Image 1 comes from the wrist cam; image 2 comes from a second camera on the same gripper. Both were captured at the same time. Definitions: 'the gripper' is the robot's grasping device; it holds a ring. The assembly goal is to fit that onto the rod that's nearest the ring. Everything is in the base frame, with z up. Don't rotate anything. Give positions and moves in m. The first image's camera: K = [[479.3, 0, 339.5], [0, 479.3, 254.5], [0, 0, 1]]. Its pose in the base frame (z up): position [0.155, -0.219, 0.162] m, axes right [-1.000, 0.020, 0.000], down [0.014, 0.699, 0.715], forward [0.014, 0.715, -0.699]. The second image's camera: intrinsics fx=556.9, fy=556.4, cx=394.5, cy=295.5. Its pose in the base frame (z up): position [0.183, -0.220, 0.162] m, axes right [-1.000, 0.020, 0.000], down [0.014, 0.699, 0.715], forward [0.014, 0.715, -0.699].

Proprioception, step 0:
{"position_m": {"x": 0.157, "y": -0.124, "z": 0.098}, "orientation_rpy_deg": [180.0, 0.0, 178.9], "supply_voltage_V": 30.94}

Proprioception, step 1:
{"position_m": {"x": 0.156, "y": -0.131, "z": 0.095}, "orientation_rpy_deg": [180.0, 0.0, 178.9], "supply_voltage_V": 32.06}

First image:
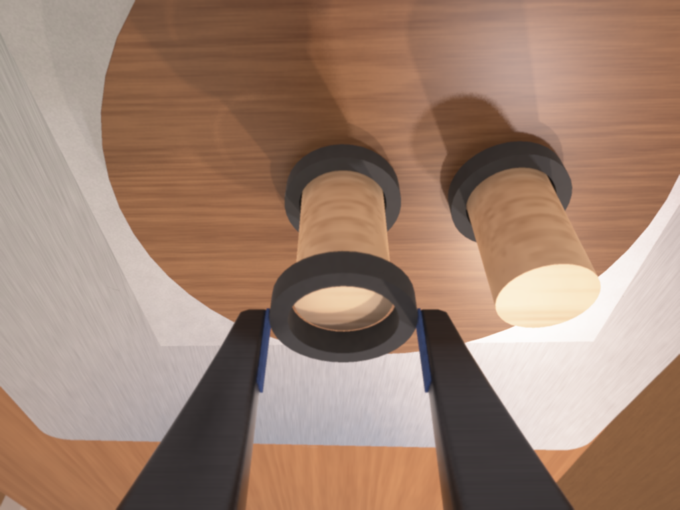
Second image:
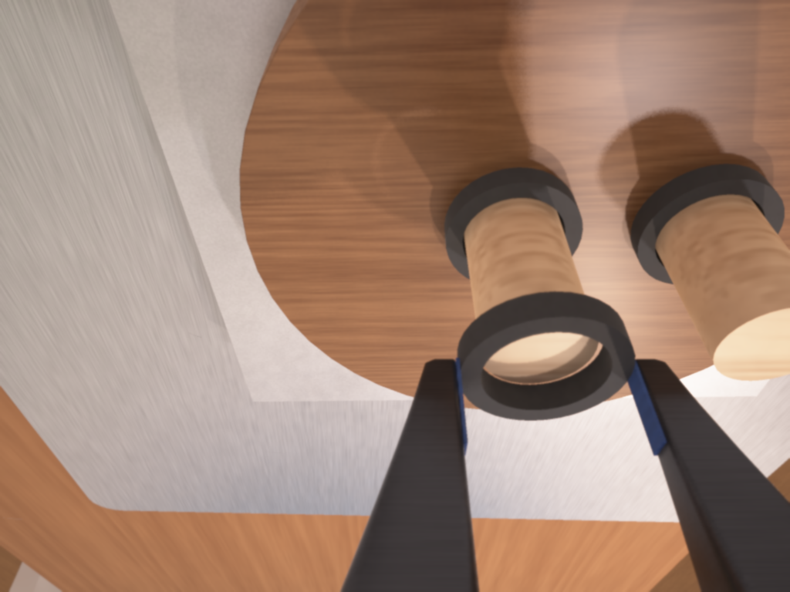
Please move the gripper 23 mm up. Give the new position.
{"x": 0.156, "y": -0.131, "z": 0.118}
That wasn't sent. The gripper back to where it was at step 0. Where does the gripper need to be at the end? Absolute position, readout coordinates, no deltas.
{"x": 0.157, "y": -0.124, "z": 0.098}
